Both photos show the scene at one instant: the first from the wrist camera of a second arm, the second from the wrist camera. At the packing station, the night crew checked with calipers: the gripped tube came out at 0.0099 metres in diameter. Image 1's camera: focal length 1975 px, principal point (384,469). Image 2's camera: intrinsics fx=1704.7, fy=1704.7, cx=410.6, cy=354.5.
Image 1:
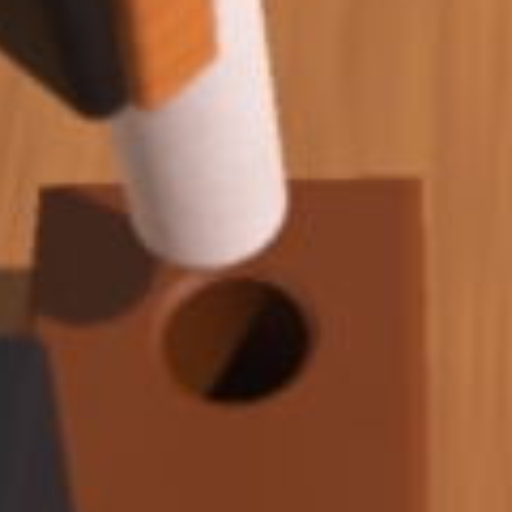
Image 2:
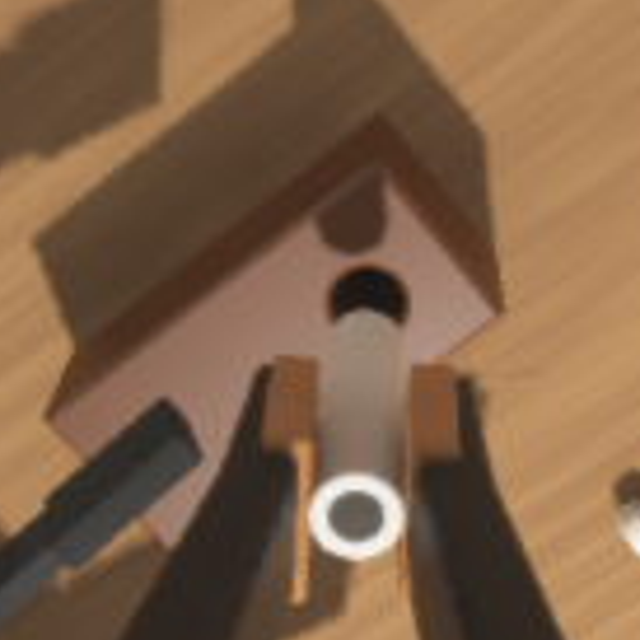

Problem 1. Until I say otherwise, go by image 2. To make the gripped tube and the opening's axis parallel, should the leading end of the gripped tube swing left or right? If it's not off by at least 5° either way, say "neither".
neither

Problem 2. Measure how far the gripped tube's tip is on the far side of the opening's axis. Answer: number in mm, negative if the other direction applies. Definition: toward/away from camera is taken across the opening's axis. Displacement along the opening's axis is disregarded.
0

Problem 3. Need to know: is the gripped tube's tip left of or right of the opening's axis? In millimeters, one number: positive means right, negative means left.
0

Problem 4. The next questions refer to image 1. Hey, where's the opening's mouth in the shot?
(234,333)

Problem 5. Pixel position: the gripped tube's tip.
(208,202)

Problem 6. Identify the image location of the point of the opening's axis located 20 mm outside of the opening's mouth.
(200,163)

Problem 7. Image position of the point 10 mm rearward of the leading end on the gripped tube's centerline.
(188,103)

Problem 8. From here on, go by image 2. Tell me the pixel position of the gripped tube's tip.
(365,346)

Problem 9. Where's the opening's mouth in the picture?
(367,304)

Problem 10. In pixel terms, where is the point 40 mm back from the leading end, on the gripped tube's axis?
(358,482)

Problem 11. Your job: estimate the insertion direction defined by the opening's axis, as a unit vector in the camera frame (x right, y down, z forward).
[0.00, -0.37, 0.93]

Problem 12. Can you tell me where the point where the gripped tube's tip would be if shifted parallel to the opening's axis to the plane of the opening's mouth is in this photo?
(367,304)

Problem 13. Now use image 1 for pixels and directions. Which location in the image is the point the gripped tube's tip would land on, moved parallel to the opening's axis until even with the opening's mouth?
(234,333)

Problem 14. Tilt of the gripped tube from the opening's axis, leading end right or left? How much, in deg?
0°
